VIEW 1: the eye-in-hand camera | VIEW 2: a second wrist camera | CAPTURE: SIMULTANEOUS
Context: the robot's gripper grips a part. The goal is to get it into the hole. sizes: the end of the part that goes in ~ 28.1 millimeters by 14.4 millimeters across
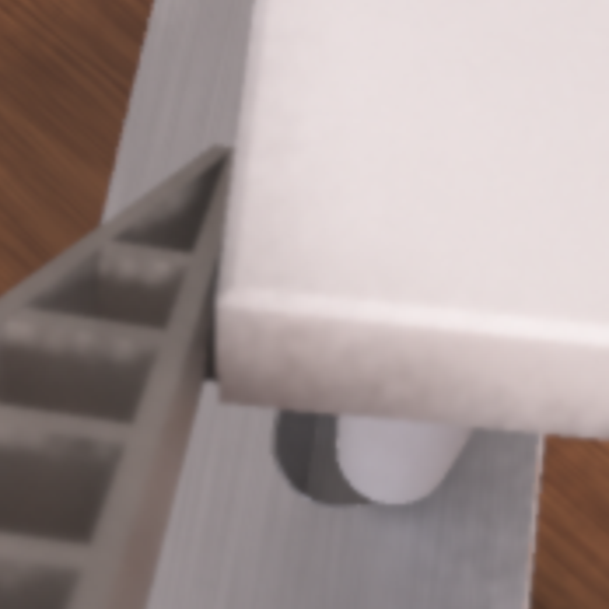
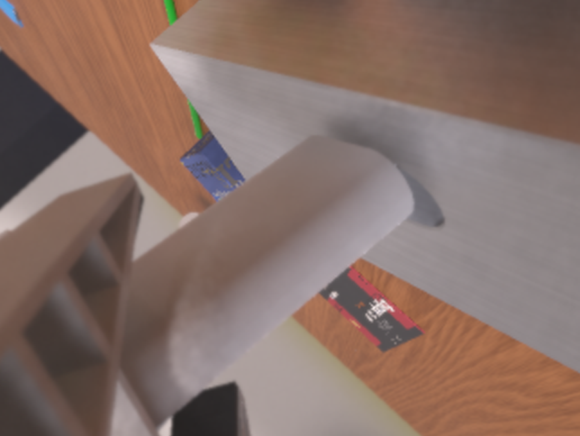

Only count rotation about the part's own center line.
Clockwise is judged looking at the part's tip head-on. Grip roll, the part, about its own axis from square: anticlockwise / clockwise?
clockwise

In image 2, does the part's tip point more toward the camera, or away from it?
away

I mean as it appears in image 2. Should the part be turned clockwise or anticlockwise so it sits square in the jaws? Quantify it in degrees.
4° clockwise

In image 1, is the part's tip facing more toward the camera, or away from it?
away

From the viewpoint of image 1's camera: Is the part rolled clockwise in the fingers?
no

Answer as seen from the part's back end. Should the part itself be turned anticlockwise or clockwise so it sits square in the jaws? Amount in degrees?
4° clockwise
